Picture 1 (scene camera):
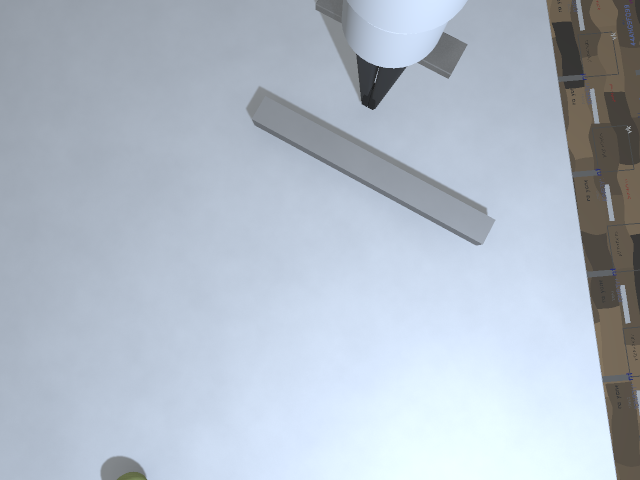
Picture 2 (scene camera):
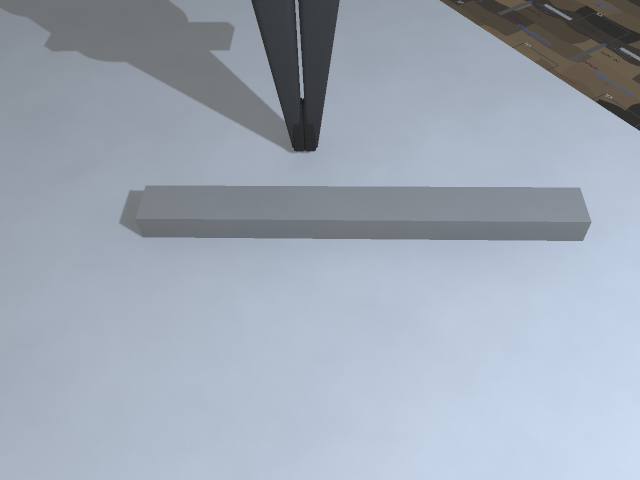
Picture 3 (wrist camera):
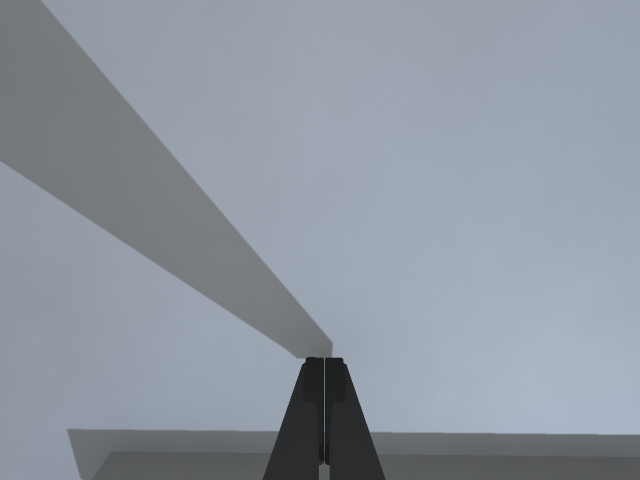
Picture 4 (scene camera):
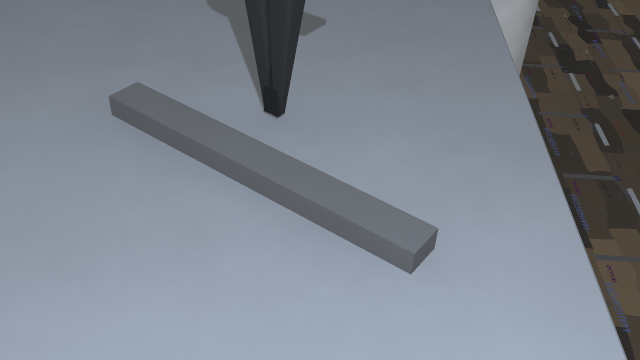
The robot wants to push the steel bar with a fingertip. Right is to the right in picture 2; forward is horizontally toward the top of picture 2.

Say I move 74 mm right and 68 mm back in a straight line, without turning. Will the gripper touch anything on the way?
Yes
